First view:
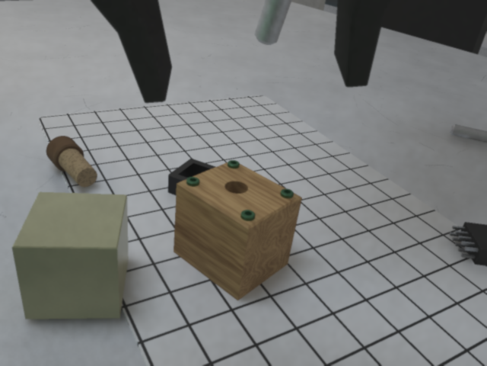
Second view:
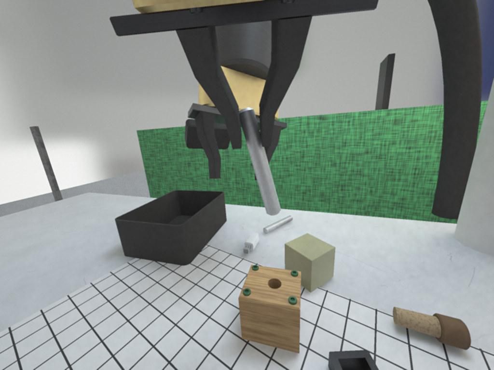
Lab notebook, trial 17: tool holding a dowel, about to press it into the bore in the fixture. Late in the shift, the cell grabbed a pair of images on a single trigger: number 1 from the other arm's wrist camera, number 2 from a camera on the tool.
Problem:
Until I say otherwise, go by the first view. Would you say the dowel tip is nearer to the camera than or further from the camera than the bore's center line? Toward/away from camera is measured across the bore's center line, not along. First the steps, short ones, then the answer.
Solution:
The first view: bottom at [264, 41], bore at [236, 187]
The second view: bottom at [274, 213], bore at [274, 283]
Let g be the gap along the axis, d the offset away from the first view's camera, and s the offset to the right in the first view
s ≈ 4.0 mm
In the first view it looks 62.9 mm out along the axis: 0.85 g + 0.52 d - 0.01 s = 62.9
In the second view it looks 42.8 mm out along the axis: 0.73 g - 0.59 d - 0.33 s = 42.8
Solving: g = 68.2 mm, d = 9.6 mm
=> Further
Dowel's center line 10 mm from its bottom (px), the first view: [272, 18]
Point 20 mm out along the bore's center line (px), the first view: [241, 150]
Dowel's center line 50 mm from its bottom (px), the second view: [254, 141]
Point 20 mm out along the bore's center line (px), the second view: [274, 263]
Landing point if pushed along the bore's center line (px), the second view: [276, 293]
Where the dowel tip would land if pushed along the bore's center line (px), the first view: [245, 178]
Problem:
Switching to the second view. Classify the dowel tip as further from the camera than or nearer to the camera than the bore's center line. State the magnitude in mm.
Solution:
Nearer, 10.2 mm
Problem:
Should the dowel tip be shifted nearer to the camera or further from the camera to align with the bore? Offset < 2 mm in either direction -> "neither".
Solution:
Further
